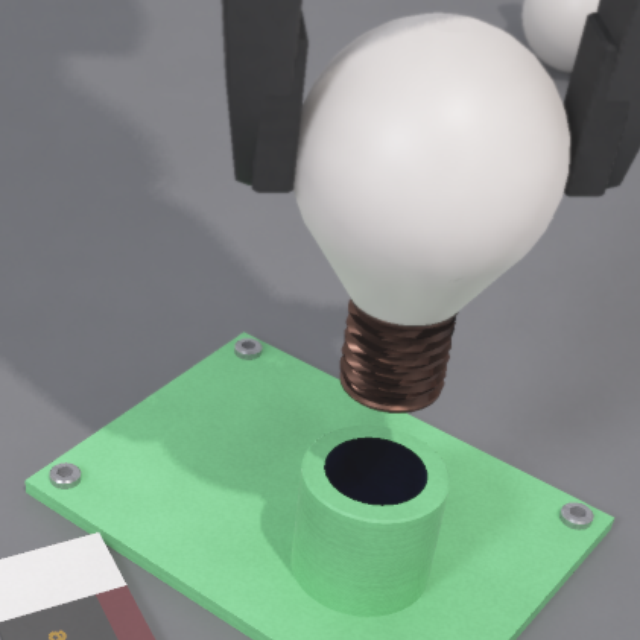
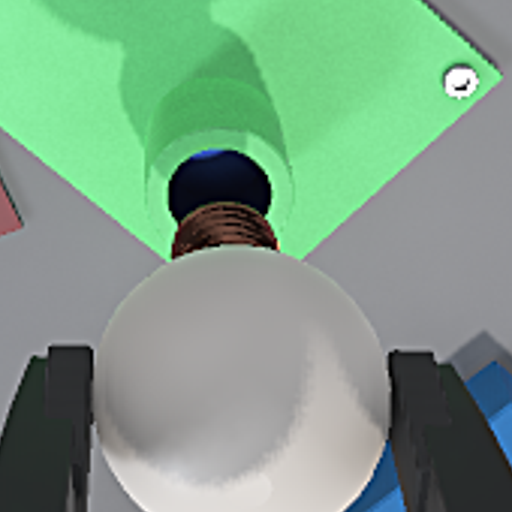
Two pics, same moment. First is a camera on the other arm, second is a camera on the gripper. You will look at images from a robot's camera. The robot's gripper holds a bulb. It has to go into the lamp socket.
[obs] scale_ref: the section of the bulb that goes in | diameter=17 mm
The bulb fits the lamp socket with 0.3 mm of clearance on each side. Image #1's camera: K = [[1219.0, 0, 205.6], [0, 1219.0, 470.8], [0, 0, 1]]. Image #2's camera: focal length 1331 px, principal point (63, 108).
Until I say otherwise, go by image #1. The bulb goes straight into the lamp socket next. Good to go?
Yes. It's lined up and straight, so guide it straight in.
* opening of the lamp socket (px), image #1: (375, 470)
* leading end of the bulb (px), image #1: (390, 383)
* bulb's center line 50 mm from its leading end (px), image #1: (440, 83)
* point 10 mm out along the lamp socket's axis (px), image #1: (383, 424)
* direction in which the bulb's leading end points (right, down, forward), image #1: [-0.04, 0.75, 0.66]
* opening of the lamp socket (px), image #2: (219, 196)
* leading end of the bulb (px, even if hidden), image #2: (224, 247)
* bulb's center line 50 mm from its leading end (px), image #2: (244, 446)
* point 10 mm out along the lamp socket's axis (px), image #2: (221, 224)
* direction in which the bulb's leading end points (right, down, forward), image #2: [0.06, -0.39, 0.92]
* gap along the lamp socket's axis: 1.83 cm
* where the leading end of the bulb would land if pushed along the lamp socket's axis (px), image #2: (219, 194)
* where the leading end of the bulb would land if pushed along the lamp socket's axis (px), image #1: (375, 469)
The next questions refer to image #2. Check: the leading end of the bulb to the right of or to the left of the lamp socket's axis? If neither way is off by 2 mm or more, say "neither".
neither
